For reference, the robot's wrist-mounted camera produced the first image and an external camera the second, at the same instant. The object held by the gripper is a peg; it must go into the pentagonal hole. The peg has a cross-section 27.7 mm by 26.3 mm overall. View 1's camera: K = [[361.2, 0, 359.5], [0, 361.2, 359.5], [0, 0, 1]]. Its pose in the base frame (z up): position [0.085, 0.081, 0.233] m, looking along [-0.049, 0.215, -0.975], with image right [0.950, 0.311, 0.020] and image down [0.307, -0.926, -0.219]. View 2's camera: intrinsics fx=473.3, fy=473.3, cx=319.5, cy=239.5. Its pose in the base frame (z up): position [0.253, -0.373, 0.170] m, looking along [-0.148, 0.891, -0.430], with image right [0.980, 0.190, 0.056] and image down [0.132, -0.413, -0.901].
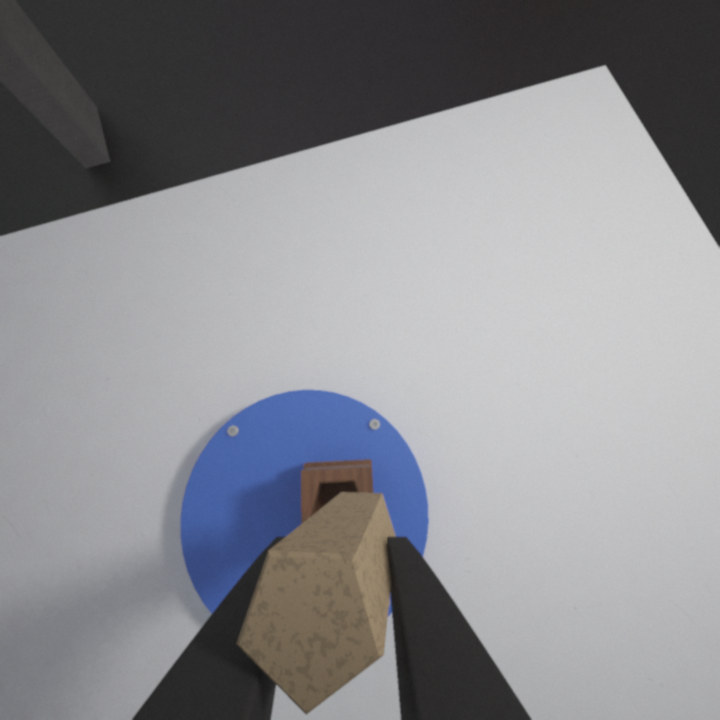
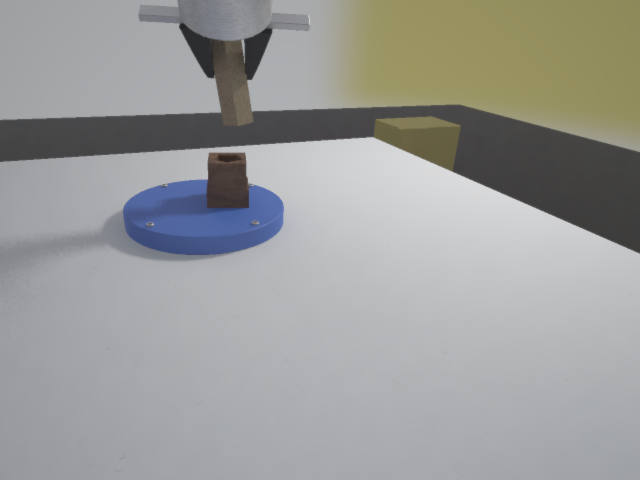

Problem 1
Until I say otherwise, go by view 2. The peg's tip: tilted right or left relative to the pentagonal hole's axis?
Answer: right

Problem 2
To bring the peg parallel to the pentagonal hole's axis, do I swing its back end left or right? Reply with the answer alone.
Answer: right

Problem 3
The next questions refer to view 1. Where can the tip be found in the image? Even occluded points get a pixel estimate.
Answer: (361,522)

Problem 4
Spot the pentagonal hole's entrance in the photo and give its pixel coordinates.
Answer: (337,507)

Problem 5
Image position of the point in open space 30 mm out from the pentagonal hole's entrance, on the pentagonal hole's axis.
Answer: (334,520)

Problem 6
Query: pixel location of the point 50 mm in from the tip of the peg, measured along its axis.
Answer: (340,562)

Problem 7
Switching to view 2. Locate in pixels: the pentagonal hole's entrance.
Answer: (227,157)

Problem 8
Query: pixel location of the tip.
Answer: (238,123)

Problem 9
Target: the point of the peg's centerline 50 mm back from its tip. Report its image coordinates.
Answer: (229,66)

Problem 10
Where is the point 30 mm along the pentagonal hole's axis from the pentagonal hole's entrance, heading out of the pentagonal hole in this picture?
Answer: (226,126)

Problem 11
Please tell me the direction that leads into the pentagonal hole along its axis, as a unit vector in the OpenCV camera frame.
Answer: [-0.06, 0.90, 0.43]

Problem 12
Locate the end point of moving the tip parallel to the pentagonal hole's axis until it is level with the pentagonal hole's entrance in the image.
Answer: (239,158)

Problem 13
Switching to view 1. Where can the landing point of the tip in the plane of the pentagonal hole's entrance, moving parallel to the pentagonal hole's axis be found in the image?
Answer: (360,507)
